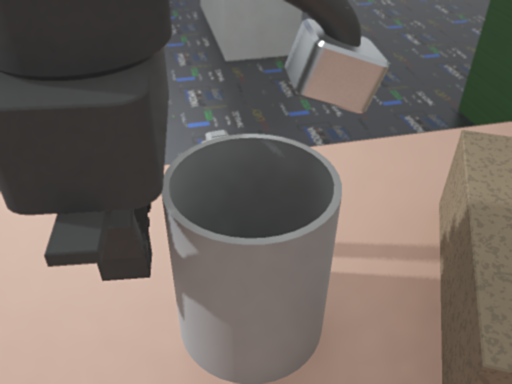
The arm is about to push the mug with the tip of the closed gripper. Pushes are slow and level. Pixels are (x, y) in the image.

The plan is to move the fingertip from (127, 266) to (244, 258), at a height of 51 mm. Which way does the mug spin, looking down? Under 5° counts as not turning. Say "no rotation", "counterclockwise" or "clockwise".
counterclockwise
